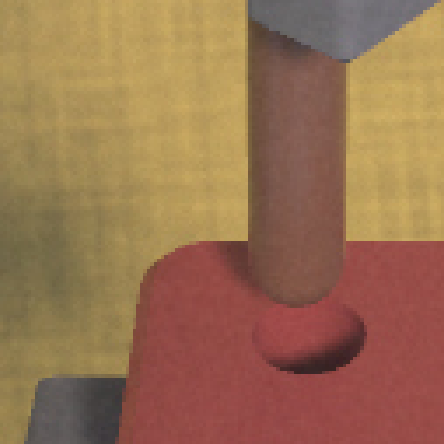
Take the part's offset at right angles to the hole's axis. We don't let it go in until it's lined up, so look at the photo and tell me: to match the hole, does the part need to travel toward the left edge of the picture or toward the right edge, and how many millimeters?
Toward the right edge, 0.7 mm

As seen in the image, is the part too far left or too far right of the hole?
Too far left

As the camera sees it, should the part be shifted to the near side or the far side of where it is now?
the near side
